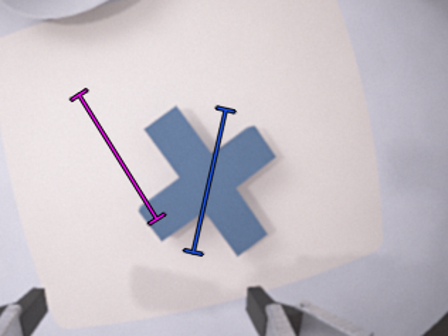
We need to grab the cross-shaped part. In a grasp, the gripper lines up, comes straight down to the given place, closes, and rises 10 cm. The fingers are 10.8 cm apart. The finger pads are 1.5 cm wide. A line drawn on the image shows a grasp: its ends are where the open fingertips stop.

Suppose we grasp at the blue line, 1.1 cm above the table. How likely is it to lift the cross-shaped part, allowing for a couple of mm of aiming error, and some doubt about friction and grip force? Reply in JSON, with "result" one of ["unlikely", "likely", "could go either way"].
{"result": "likely"}
